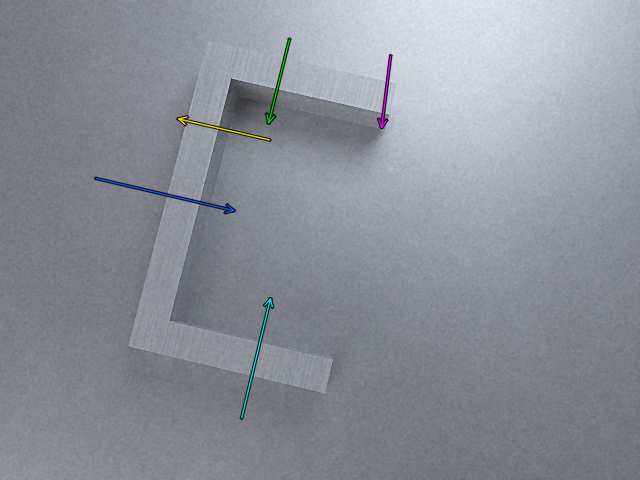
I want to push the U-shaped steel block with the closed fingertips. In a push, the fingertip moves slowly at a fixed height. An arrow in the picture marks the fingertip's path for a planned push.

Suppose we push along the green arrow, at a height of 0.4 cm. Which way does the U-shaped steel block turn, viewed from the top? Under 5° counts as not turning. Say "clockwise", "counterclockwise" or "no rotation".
no rotation
